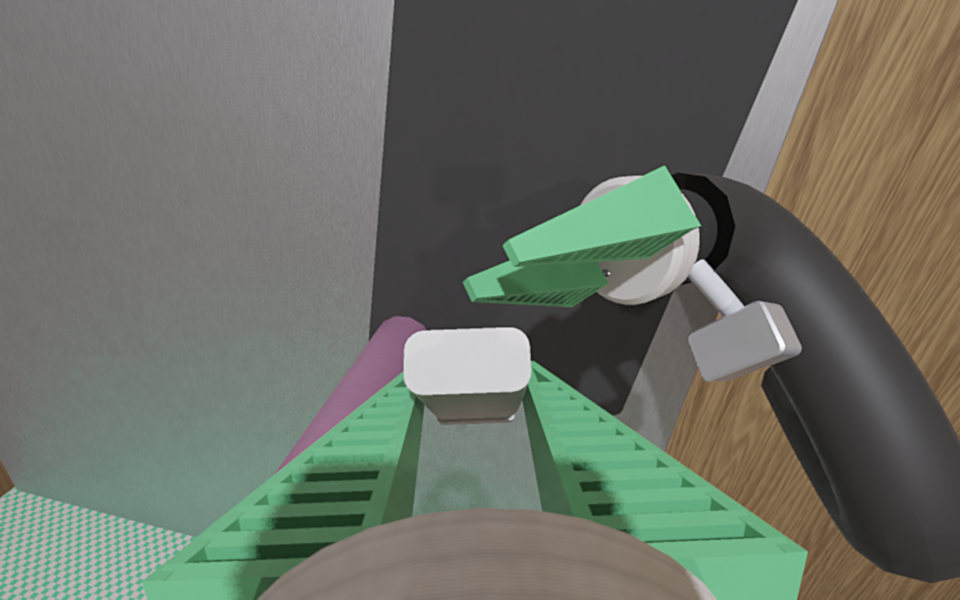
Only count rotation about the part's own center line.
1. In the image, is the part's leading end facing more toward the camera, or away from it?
Away
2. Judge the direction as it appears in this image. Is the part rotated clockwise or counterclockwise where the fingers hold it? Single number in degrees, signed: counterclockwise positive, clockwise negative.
0
